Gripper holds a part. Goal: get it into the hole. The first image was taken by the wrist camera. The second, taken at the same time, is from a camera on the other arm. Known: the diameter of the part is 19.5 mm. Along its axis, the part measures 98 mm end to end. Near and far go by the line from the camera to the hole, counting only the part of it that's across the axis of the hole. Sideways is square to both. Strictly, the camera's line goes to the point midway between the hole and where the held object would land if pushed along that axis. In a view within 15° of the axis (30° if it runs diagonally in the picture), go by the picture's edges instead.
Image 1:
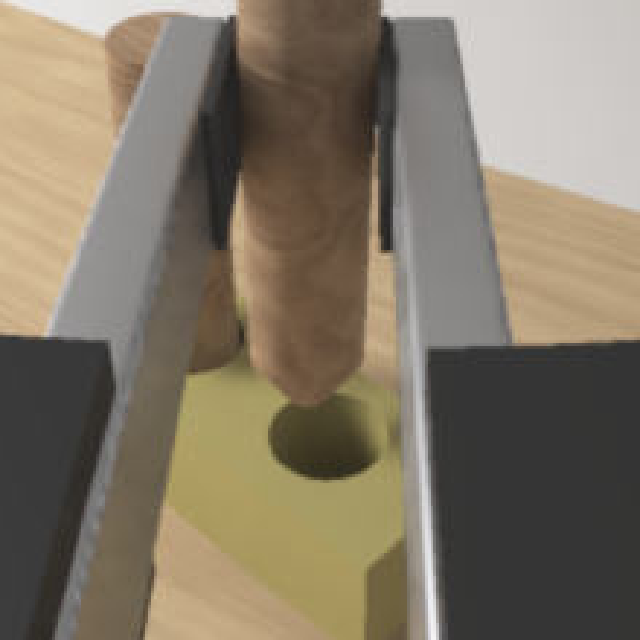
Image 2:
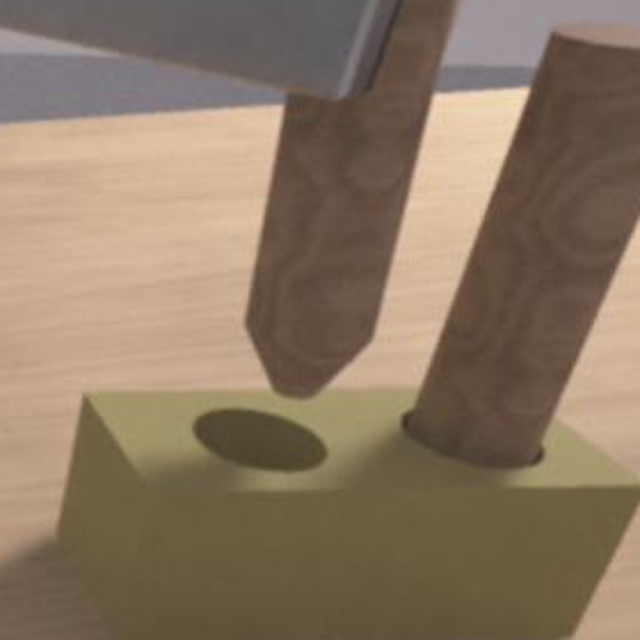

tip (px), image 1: (307, 392)
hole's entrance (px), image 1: (327, 434)
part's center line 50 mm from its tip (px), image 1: (307, 178)
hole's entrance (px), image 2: (258, 438)
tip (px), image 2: (294, 390)
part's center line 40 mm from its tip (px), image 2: (343, 163)
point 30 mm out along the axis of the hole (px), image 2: (304, 282)
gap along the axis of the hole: 9.4 mm
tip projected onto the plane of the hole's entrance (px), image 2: (280, 436)
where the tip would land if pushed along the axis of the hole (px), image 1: (308, 425)

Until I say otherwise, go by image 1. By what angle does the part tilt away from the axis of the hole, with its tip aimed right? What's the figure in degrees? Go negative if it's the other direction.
-1

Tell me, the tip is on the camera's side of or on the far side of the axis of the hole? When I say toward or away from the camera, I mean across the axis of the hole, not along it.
far side

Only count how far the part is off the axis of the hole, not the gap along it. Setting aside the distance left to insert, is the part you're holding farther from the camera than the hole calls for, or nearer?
Farther

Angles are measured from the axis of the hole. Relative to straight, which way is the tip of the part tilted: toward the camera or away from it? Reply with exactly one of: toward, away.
away

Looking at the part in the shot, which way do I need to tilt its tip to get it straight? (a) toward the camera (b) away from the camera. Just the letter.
a

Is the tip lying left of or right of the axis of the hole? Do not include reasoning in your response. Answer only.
left

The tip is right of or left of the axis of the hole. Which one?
left
